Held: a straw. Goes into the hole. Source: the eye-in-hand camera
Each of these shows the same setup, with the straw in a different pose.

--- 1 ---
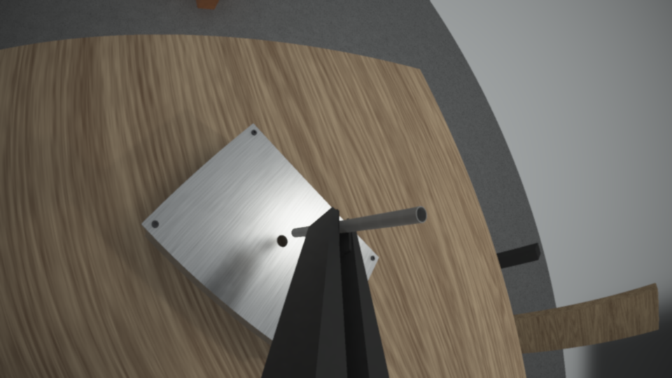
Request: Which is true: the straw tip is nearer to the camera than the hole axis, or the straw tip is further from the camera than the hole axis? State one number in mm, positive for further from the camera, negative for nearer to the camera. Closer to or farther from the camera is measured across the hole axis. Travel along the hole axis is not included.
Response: 2.6
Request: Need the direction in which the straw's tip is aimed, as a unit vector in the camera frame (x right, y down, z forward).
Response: [-0.55, 0.18, 0.82]
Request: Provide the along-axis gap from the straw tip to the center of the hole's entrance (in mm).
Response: 13.6

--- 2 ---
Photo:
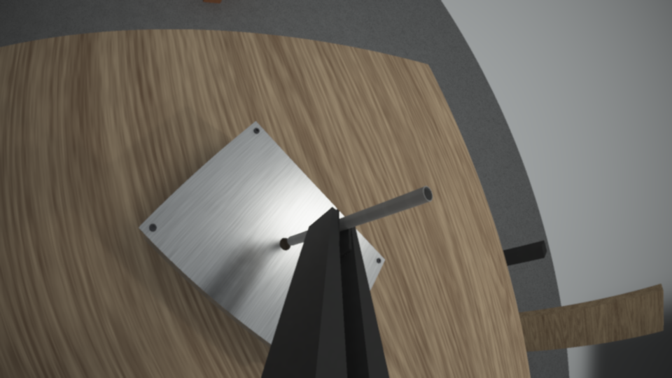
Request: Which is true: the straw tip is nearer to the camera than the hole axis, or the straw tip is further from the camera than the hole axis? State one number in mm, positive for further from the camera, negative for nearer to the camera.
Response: 0.8
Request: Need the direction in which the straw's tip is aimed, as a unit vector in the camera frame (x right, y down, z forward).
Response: [-0.61, 0.30, 0.74]
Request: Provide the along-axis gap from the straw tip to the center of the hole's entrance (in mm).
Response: 7.0

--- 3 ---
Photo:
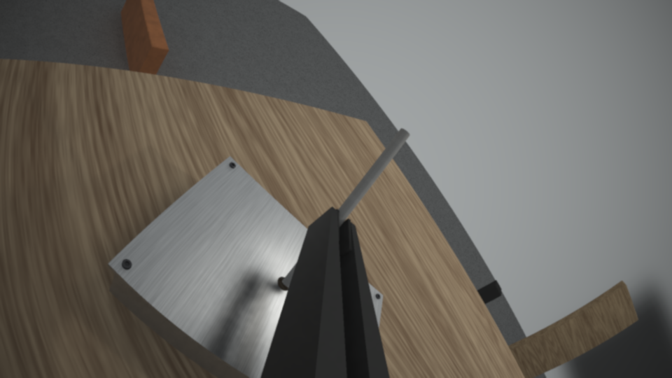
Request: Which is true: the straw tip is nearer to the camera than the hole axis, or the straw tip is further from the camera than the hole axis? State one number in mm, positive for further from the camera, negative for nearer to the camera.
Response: -1.8
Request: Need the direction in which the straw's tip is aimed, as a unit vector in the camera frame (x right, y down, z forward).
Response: [-0.61, 0.79, -0.03]
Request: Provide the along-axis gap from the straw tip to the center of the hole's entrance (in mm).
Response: 3.4

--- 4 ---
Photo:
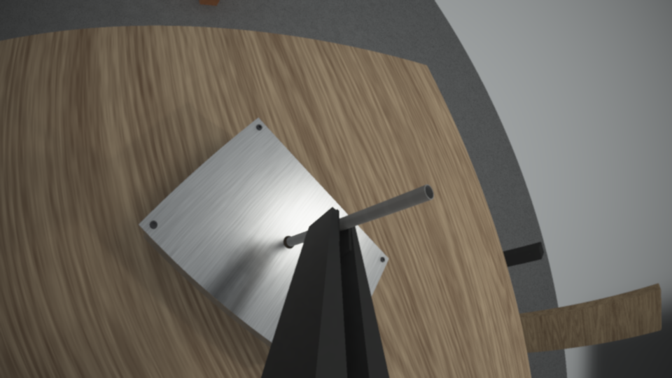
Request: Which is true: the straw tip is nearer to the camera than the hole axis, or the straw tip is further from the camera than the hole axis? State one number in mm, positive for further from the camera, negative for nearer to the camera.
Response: 0.0
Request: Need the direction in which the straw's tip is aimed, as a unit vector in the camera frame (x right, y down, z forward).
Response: [-0.62, 0.31, 0.72]
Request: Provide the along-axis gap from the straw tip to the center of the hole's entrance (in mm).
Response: 1.9

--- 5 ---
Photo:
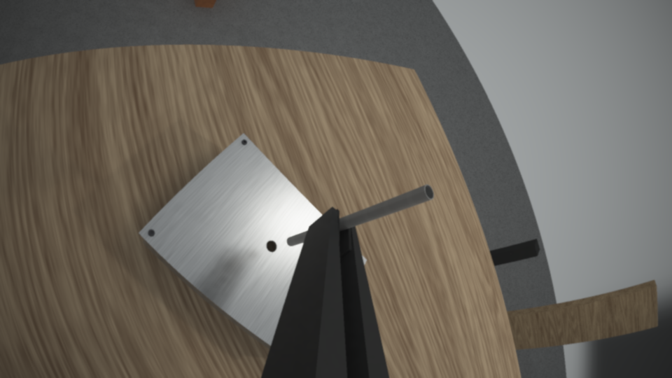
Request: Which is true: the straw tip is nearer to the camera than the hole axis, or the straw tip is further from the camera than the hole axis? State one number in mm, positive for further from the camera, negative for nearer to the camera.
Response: -1.4
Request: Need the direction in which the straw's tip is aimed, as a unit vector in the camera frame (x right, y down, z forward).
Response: [-0.62, 0.31, 0.72]
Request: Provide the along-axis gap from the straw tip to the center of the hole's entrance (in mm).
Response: 27.4

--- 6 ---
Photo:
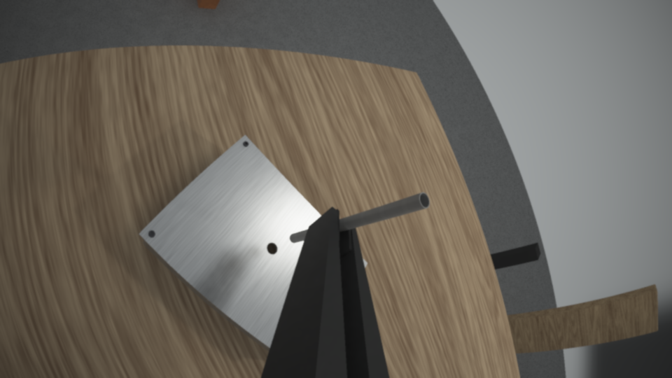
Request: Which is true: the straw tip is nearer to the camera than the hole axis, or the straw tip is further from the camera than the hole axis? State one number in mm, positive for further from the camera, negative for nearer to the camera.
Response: 1.9
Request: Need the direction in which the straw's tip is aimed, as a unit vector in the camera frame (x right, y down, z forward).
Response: [-0.58, 0.26, 0.77]
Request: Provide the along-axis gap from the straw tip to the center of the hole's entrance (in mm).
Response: 26.9

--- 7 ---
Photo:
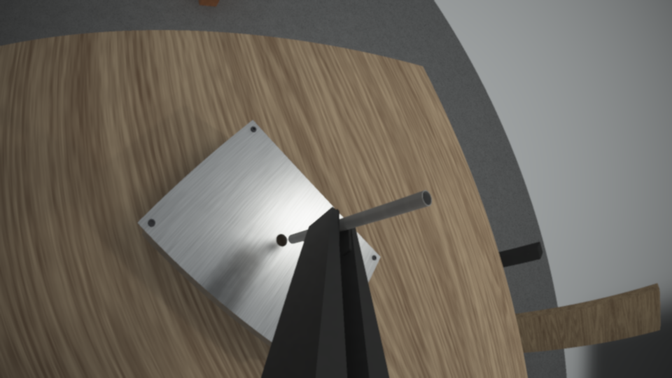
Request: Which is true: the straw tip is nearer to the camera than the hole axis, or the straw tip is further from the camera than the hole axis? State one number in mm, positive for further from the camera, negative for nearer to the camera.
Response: 1.4
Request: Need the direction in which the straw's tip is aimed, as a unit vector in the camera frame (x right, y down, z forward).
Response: [-0.60, 0.27, 0.75]
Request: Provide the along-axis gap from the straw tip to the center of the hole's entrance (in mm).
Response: 9.8

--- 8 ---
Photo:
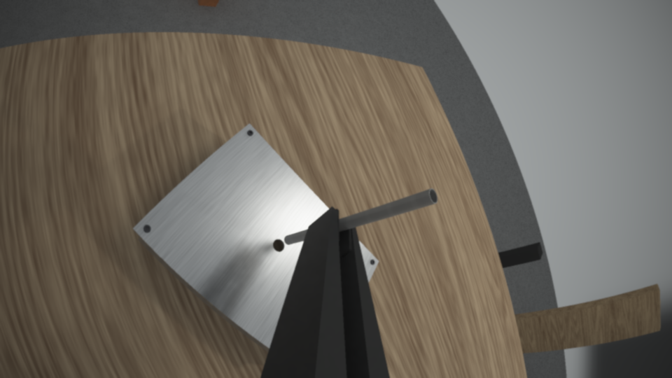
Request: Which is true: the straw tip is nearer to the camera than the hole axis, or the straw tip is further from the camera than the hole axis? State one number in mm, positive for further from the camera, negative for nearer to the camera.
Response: 1.5
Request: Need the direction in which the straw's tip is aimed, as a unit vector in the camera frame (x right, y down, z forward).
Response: [-0.65, 0.28, 0.70]
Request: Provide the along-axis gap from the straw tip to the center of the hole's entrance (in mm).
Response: 10.2
